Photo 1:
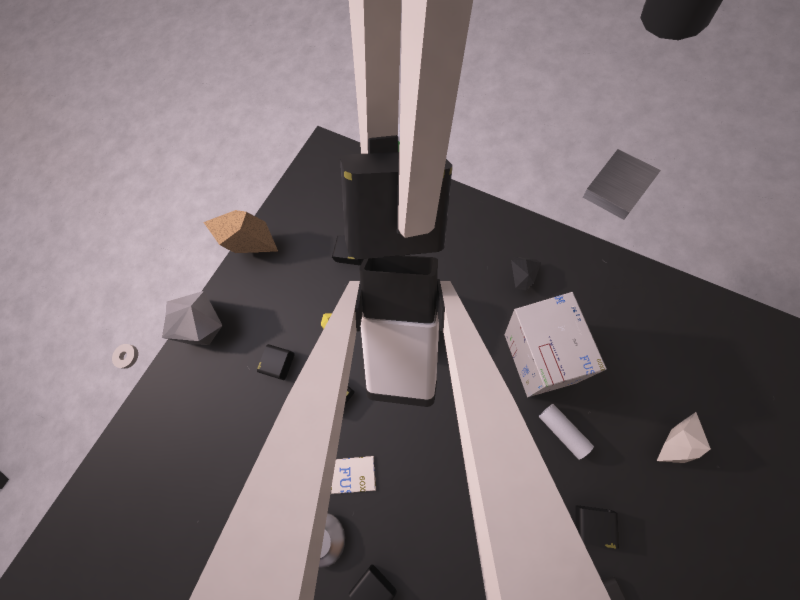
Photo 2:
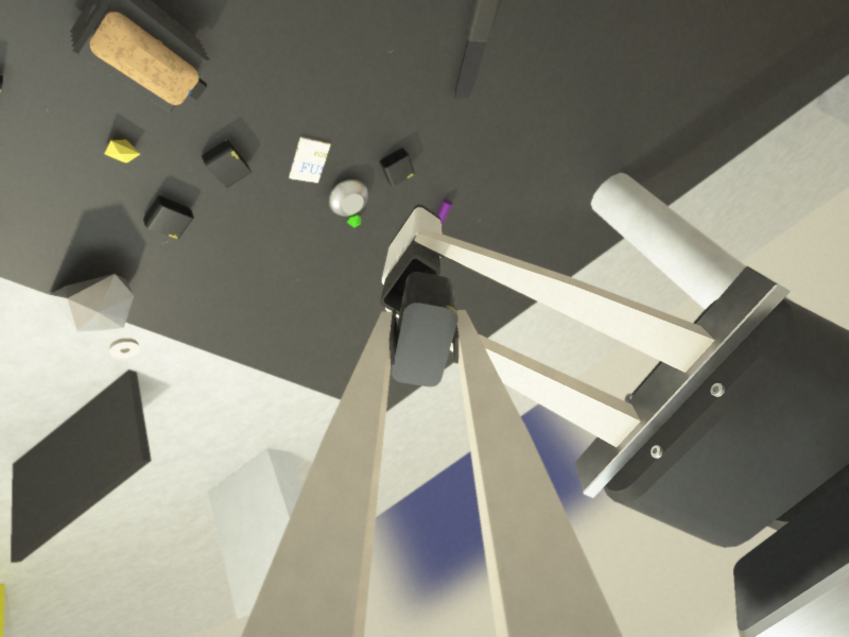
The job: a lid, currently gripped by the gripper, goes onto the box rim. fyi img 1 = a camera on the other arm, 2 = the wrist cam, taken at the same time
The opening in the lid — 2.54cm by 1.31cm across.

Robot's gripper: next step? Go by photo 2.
Swing the lid's rear end 2° away from the camera, pivoting on its leading end. Turn it 22° clockwise, as seen from its rear end. Move the lid 5 mm left and 3 mm toward the camera. Then guide it straight on.

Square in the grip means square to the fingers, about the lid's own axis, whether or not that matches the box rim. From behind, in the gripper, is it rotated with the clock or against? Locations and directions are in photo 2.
with
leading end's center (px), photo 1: [394, 243]
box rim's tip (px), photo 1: [399, 264]
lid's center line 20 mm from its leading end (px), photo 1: [395, 176]
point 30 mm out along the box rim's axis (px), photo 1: [397, 171]
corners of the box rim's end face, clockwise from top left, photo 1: [366, 252], [438, 257], [434, 276], [358, 271]
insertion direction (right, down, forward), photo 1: [0.02, 0.81, 0.58]
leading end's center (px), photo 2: [423, 310]
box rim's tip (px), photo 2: [409, 287]
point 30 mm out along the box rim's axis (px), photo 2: [405, 330]
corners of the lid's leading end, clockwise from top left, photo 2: [408, 269], [454, 278], [436, 348], [393, 341]
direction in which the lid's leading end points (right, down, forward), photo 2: [-0.01, -0.47, 0.88]
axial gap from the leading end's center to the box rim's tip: 11 mm
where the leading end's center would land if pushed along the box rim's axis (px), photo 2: [423, 296]
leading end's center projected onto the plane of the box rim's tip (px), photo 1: [395, 274]
